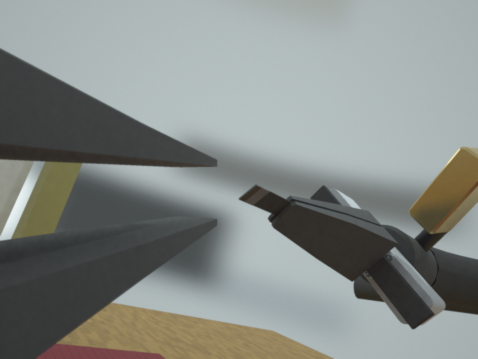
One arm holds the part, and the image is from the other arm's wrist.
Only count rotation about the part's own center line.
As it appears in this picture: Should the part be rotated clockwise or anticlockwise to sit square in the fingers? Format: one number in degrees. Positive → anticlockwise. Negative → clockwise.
9
